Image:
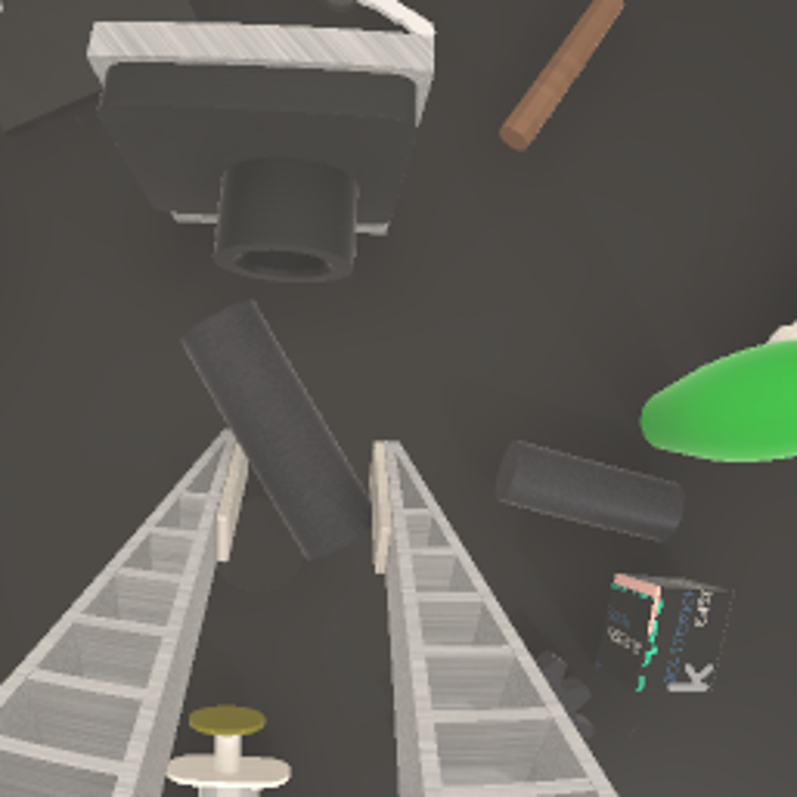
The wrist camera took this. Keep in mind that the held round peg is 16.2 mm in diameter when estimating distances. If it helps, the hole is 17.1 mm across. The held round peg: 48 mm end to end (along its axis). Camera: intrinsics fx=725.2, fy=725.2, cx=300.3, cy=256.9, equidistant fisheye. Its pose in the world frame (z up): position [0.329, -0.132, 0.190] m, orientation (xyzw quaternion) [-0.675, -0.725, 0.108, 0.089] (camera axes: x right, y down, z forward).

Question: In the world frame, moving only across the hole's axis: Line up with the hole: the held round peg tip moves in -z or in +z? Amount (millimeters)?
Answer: Can't tell exactly from this view: somewhere between 7 mm -z and 3 mm +z. A closer look or another angle would help.

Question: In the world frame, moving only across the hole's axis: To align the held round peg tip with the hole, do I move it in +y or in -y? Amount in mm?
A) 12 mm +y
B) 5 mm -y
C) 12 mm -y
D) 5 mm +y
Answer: A

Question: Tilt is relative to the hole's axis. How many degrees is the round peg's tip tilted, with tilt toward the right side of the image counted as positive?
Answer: -34°

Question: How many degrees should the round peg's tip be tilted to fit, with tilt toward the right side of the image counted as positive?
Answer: 34°

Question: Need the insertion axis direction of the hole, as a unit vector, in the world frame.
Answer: [-1.00, 0.00, 0.00]

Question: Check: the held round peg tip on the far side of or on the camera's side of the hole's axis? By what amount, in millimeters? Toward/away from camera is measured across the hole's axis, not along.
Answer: Hard to tell from this view: somewhere between 0 mm and 10 mm to the far side. I'd look again from closer, or from another side.

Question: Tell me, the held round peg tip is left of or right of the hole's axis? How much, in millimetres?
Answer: 12 mm left

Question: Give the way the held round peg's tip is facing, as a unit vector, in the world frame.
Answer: [-0.82, -0.56, 0.05]

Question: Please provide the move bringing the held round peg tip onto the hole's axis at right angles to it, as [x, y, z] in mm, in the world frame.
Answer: [0.0, 11.8, 0.7]
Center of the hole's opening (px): (283, 264)
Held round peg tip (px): (217, 321)
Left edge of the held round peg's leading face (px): (181, 341)
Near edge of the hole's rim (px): (286, 253)
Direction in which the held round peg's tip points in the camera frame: [-0.50, -0.84, 0.20]
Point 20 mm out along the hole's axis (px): (274, 366)
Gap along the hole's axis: 12 mm
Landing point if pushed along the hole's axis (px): (223, 261)
